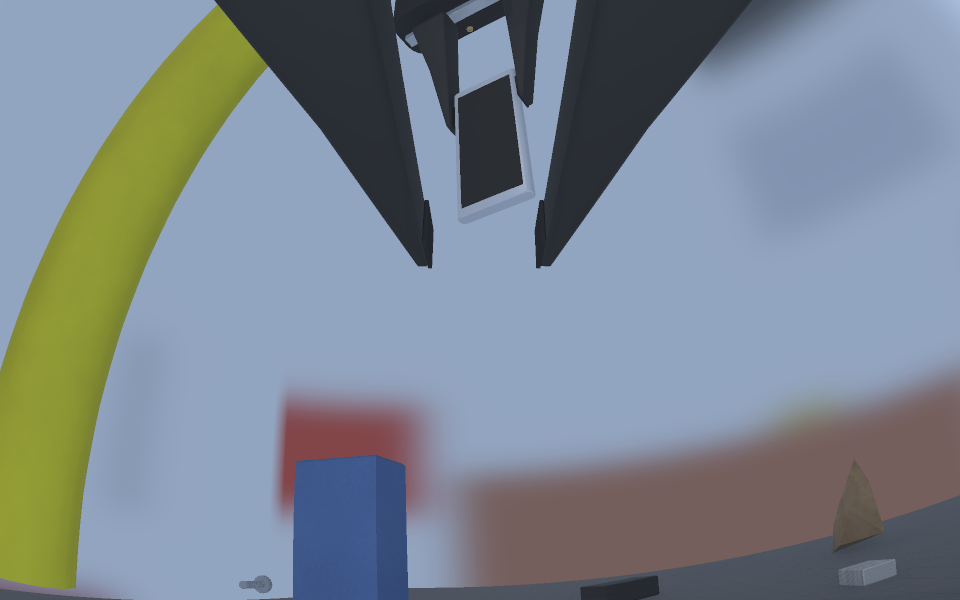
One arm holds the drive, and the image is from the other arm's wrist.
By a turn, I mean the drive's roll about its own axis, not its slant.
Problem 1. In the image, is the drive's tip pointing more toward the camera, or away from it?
toward
